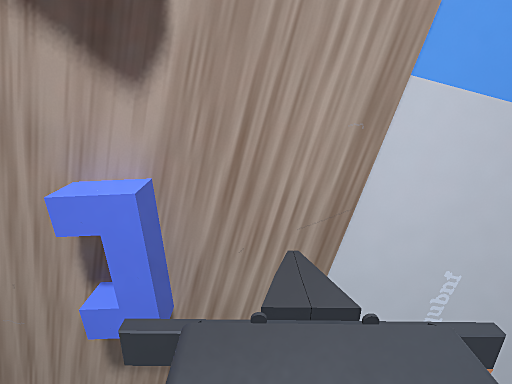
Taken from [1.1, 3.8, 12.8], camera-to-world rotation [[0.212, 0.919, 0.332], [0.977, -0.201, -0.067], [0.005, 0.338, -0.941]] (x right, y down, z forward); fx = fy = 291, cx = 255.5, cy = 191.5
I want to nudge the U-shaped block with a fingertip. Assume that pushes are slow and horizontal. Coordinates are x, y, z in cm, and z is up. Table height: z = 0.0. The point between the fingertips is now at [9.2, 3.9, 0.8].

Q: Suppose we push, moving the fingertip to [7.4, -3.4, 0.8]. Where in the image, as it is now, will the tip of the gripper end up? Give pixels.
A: [136, 258]

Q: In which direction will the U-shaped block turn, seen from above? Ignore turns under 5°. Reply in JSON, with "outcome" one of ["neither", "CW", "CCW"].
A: {"outcome": "neither"}
